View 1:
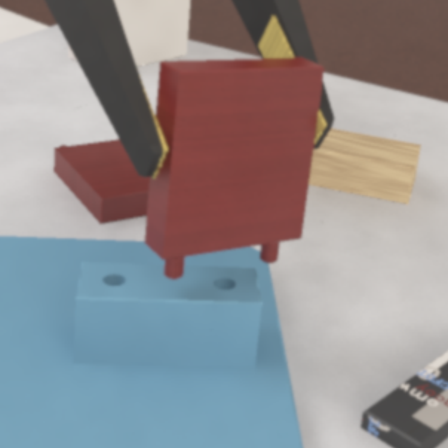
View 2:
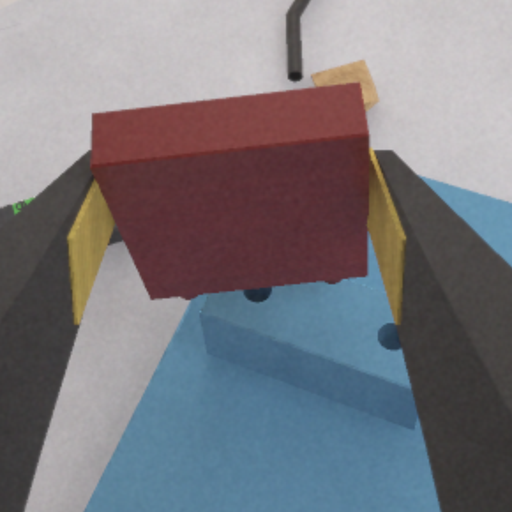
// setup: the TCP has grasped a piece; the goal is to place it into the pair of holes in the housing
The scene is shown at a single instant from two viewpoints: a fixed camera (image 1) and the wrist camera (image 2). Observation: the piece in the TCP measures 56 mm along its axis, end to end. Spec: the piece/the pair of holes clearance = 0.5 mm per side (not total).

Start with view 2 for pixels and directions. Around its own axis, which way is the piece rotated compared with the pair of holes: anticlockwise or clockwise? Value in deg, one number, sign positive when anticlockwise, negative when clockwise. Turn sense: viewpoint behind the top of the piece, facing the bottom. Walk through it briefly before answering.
Across its bottom, its midline runs from (177, 290) to (344, 272)
Matched to the pair of holes, that would run from (184, 256) to (340, 308)
So it's rolled about 26° anticlockwise
Answer: 26
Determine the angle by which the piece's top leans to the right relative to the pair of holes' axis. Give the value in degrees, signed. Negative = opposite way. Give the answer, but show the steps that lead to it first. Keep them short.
Bottom at (260, 281)
50 mm back along its center line: (231, 146)
If it were straight, that would be at (249, 128)
The difference has a component of 17.2 px to the left
At about 6.23 px/mm, that's 17.2 / 6.23 = 2.8 mm
Its top leans asin(2.8 / 50) = 3° that way, so its bottom points to the right
Answer: -3
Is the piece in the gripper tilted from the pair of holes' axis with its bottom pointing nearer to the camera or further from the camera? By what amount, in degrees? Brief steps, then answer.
If it were straight, the piece would be seen about 29° from end-on
It's seen about 26° from end-on
Its top leans 29 - 26 = 3° nearer to the camera, so its bottom points further from the camera
Answer: Further, 3°
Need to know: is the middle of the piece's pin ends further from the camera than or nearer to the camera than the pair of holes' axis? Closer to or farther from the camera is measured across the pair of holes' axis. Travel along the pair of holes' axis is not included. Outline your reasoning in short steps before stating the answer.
View 2: bottom at (260, 281), pair of holes at (323, 312)
View 1: bottom at (222, 268), pair of holes at (170, 281)
Let g be the gap along the axis, d the offset away from view 2's camera, and s the offset to the right in view 2
s ≈ -12.8 mm
In view 2 it looks 5.5 mm out along the axis: 0.46 g + 0.89 d + 0.06 s = 5.5
In view 1 it looks 4.3 mm out along the axis: 0.86 g - 0.47 d - 0.21 s = 4.3
Solving: g = 4.5 mm, d = 4.7 mm
Answer: Further
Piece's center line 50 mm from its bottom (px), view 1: (242, 88)
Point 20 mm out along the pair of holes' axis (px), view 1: (174, 214)
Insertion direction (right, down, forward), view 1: [-0.10, 0.93, 0.35]
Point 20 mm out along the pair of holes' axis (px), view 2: (325, 262)
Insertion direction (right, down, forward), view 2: [0.04, 0.59, 0.80]
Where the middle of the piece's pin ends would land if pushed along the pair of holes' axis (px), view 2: (261, 292)
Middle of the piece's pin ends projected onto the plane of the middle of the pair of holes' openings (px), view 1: (220, 282)
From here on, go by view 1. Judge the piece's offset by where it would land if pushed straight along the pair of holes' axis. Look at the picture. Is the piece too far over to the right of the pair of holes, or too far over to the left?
right
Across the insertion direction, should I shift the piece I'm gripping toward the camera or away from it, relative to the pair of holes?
I should shift it toward the camera.
